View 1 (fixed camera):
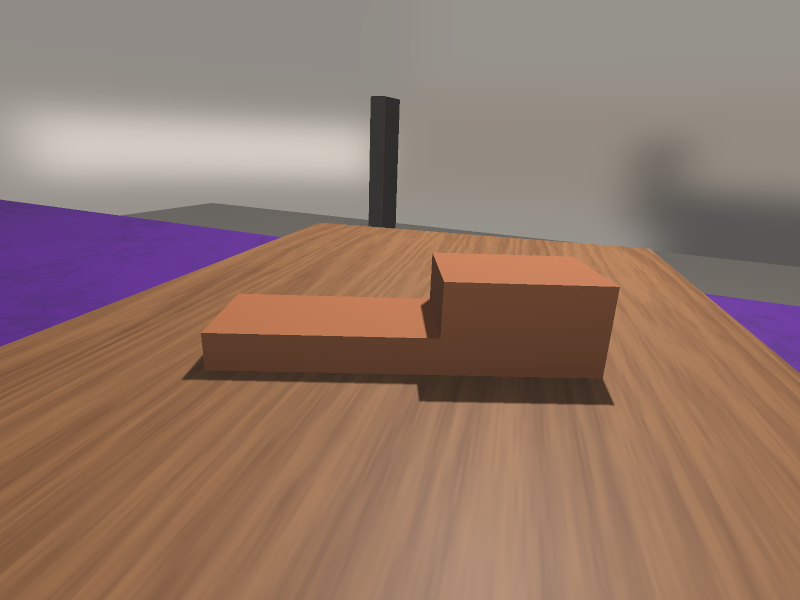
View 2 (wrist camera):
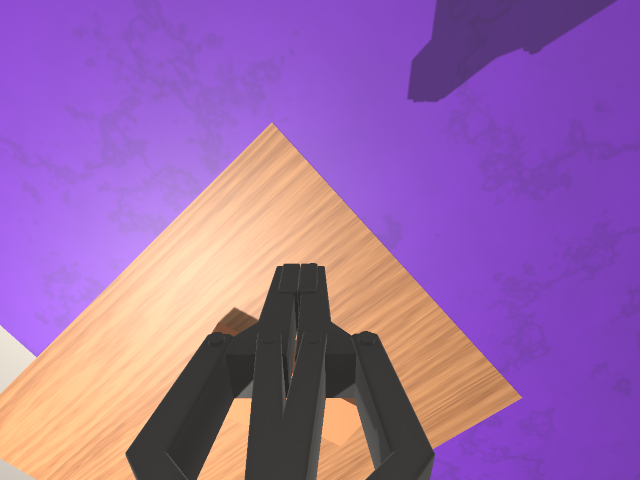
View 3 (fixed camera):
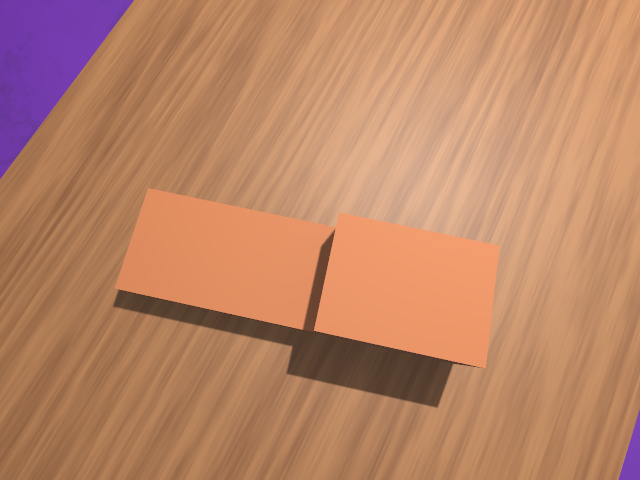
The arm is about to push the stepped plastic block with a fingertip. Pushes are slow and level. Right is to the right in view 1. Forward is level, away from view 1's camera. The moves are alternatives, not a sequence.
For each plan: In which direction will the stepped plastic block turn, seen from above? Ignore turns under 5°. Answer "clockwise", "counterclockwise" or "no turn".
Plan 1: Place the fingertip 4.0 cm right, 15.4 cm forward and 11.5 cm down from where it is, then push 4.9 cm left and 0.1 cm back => no turn
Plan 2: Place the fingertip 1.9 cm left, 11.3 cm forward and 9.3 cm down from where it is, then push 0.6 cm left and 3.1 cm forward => counterclockwise
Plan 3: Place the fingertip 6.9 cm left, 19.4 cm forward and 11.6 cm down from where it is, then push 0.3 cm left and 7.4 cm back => counterclockwise
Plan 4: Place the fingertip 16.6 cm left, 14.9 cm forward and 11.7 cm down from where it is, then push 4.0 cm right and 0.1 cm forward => no turn
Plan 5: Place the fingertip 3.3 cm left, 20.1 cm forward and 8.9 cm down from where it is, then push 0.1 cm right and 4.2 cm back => clockwise
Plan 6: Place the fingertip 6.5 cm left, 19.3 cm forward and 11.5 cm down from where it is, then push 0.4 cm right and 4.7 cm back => counterclockwise
